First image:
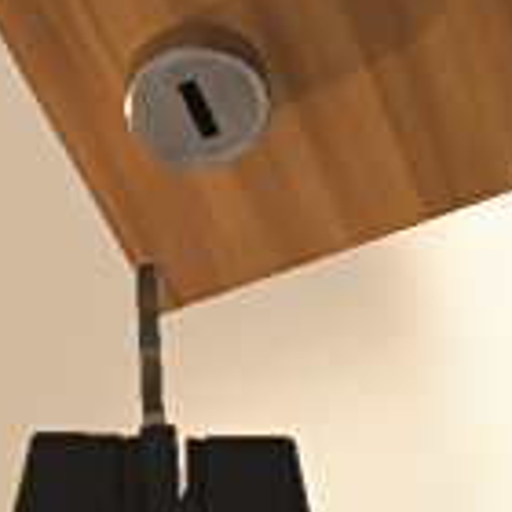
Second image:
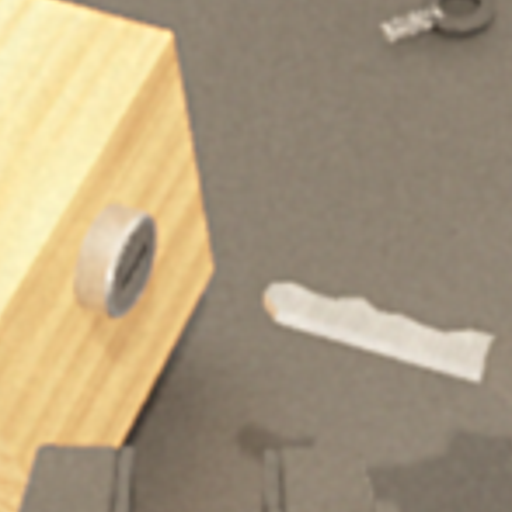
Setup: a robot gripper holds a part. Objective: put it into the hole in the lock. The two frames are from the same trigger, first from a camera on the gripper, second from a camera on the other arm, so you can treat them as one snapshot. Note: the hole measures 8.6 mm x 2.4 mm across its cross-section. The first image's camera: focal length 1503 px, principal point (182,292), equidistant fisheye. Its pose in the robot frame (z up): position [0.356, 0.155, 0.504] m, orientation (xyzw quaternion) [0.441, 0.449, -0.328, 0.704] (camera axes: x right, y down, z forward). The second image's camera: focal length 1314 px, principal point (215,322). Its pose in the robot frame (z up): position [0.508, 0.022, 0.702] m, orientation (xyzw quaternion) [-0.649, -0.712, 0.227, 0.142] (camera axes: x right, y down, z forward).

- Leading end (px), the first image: (144,268)
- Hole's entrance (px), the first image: (199,109)
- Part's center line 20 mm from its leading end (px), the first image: (151,386)
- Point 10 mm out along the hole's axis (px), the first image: (204,156)
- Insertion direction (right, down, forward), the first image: [-0.05, -0.64, 0.77]
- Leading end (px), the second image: (267,294)
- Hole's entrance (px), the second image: (134,267)
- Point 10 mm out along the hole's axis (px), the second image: (191,286)
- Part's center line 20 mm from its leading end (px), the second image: (400,333)
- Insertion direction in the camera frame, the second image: [-0.91, -0.32, 0.28]
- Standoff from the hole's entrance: 24.0 mm
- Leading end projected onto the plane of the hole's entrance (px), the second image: (120,244)
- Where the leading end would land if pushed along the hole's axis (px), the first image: (138,145)
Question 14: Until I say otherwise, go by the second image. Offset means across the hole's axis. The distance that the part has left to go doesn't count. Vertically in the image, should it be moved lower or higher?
Lower
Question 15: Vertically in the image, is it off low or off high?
High
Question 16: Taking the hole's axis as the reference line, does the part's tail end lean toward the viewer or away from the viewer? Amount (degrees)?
Away, 2 degrees
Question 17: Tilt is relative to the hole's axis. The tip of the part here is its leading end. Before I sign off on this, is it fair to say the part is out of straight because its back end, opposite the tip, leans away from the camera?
Yes
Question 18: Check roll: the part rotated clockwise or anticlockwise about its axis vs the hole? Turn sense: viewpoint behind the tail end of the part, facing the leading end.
Clockwise
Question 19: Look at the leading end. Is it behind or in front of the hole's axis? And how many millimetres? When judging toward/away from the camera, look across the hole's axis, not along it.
In front, 8.5 mm
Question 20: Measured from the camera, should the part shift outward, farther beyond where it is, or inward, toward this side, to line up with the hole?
Outward
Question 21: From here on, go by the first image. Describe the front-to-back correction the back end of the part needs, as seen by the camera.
Leaning away from the camera
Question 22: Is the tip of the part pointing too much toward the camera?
No
